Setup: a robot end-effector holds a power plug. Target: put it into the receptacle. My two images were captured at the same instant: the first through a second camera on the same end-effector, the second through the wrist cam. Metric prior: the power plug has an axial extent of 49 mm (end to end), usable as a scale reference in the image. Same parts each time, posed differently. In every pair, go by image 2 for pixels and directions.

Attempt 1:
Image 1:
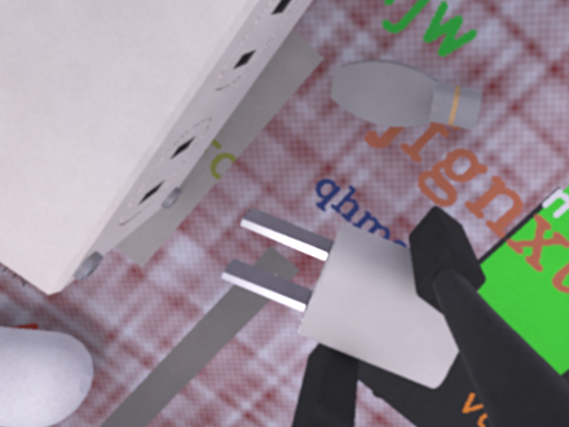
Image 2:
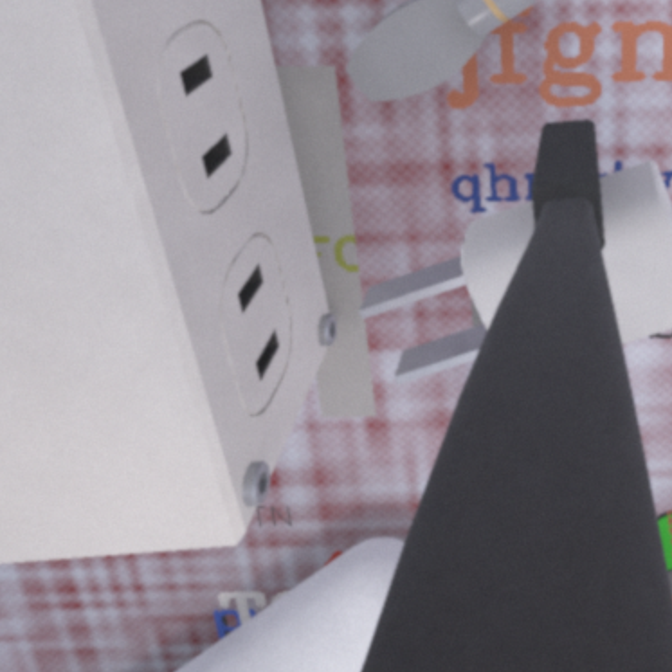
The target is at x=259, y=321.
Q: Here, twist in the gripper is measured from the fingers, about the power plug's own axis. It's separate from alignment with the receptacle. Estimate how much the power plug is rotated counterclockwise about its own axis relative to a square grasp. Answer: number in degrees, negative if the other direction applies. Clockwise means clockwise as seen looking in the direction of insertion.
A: 7
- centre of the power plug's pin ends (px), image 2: x=381, y=335

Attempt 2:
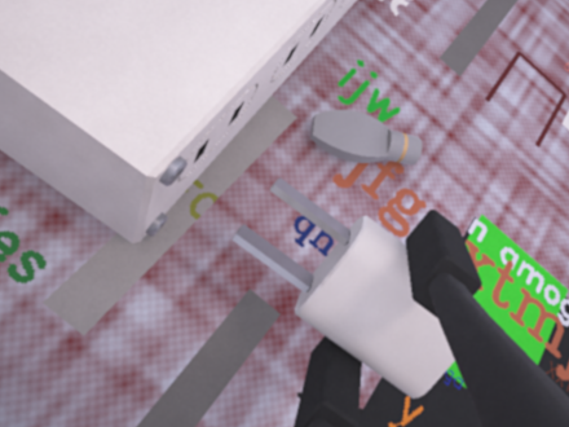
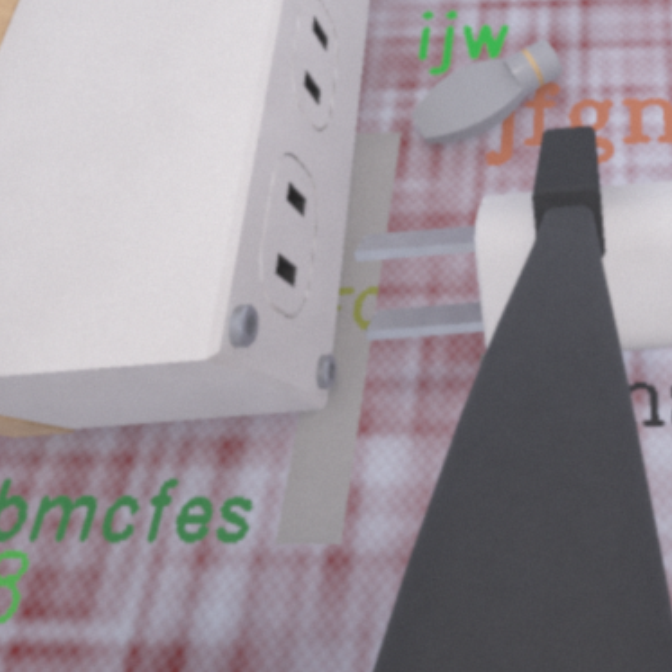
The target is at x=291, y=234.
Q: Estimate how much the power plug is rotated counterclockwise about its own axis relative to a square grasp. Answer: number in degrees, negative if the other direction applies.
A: 0
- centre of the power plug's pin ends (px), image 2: x=364, y=286

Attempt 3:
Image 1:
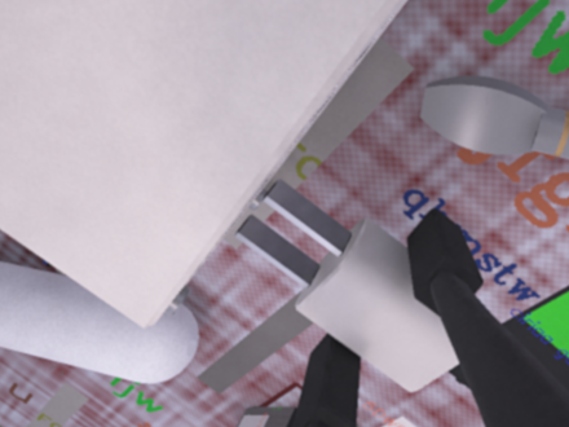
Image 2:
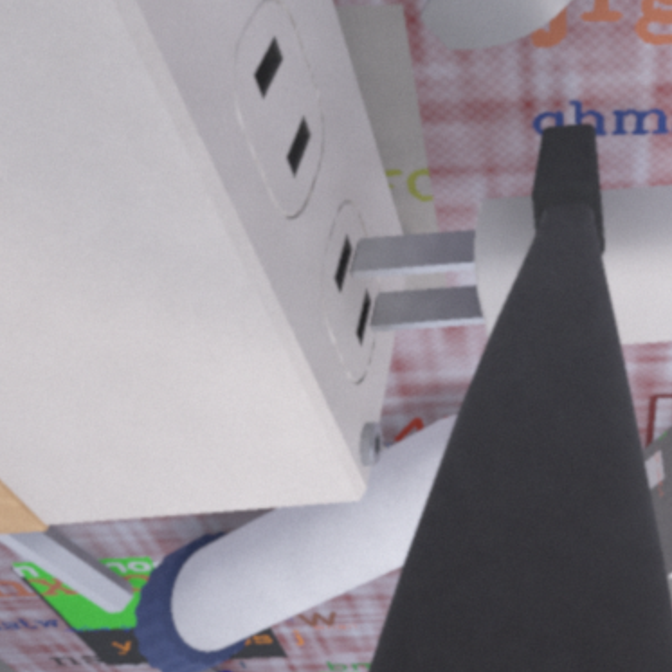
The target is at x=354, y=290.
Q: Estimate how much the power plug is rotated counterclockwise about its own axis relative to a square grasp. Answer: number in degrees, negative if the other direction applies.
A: 25
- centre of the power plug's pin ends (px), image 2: x=364, y=286

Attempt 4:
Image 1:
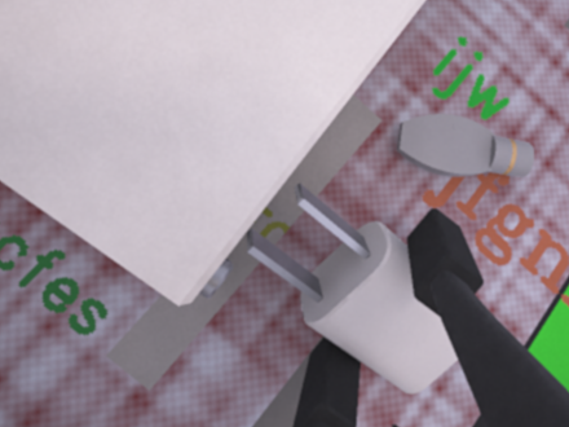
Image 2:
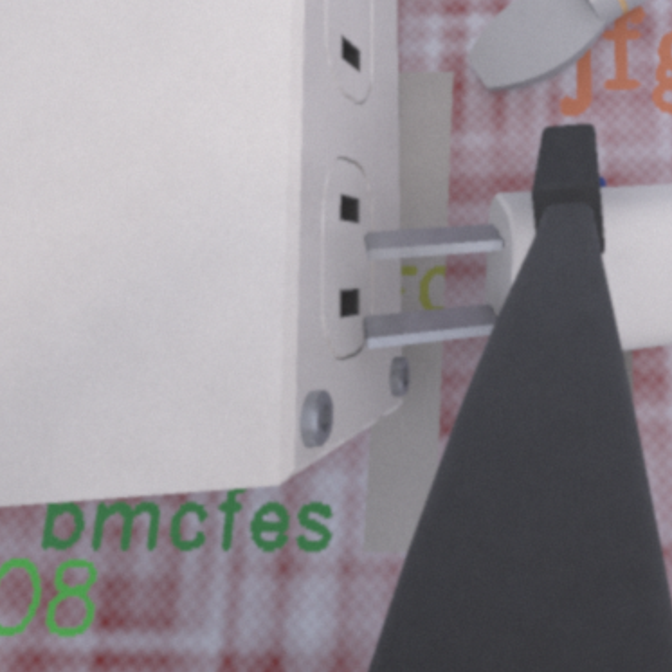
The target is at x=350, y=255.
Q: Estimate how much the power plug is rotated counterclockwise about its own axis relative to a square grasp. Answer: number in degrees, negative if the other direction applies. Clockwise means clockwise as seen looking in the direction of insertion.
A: 1
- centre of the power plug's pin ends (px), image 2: x=364, y=289
